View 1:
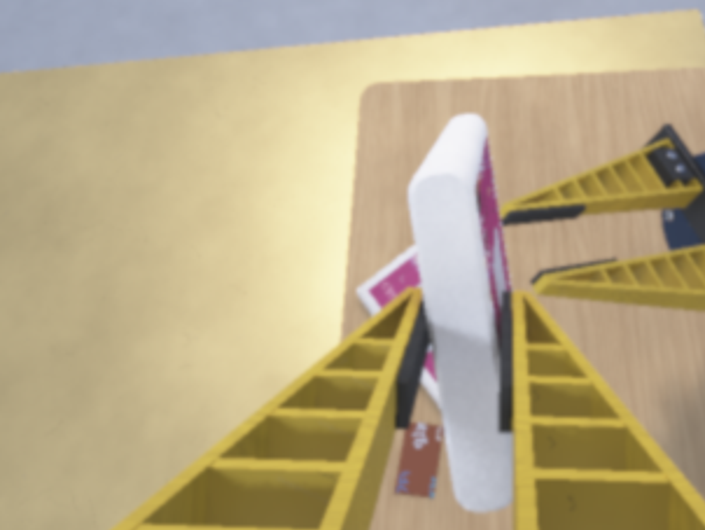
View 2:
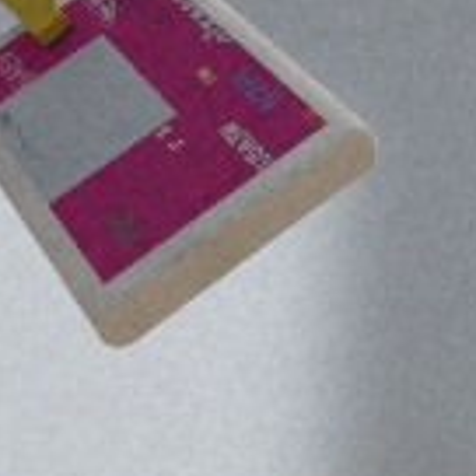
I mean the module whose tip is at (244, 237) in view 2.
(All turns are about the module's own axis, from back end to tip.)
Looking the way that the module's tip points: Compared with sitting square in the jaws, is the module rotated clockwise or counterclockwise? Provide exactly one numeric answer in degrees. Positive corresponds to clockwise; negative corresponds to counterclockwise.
-11
